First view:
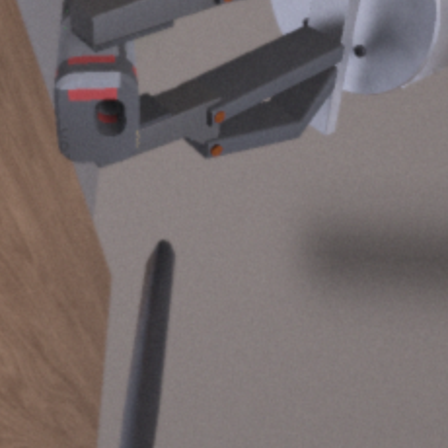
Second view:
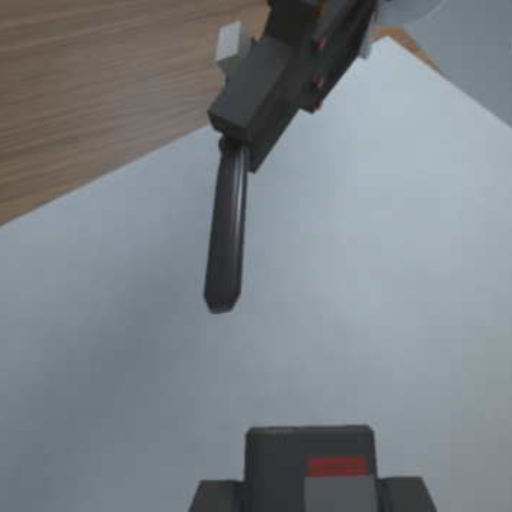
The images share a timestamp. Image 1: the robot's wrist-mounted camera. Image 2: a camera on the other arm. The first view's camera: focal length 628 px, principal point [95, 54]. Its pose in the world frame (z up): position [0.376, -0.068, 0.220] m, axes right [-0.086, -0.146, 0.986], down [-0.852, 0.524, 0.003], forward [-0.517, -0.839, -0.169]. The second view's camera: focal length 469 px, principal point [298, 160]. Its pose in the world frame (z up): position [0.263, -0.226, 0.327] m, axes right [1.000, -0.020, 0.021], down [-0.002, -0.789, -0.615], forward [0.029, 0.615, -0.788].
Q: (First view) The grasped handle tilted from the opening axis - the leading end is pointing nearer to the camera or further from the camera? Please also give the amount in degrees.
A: 0°

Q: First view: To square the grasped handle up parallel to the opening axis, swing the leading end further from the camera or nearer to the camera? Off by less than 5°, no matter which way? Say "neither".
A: neither

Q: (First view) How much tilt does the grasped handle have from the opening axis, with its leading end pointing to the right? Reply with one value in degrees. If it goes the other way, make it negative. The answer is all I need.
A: 11

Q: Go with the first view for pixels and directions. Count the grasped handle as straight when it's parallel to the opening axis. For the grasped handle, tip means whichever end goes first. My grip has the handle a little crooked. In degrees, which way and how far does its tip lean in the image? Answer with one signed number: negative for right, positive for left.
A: -11°

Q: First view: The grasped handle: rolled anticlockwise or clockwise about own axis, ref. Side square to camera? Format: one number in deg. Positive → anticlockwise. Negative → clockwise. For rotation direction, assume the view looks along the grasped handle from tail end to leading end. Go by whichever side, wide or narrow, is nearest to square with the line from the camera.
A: -18

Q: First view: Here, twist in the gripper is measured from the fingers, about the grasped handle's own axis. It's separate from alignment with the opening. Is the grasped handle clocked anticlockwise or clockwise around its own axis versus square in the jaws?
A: clockwise

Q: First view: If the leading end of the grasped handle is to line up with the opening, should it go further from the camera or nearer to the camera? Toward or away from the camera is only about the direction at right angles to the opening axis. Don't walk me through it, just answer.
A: nearer

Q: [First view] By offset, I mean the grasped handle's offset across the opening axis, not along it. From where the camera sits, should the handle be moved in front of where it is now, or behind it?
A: in front

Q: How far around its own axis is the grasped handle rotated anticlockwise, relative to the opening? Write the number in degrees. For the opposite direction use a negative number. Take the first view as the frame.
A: -22

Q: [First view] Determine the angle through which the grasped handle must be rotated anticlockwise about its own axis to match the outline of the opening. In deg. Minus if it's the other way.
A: 22
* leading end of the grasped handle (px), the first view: [162, 247]
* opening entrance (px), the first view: [110, 117]
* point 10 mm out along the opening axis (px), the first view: [110, 140]
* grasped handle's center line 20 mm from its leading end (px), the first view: [153, 313]
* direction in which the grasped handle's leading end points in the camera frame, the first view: [0.19, -0.53, 0.83]
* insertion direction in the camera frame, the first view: [0.00, -0.52, 0.85]
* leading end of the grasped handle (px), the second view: [220, 310]
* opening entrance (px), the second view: [315, 425]
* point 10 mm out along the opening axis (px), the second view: [314, 381]
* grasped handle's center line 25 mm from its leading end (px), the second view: [227, 226]
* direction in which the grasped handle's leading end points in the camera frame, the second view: [0.02, 0.76, -0.65]
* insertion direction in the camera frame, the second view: [0.02, 0.87, -0.49]
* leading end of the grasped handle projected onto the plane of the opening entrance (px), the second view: [213, 427]
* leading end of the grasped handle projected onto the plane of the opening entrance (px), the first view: [154, 179]

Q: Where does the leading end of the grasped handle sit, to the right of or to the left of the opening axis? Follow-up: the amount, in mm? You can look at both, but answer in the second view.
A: left, 24.4 mm

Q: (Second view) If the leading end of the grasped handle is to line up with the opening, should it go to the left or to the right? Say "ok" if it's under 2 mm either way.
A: right
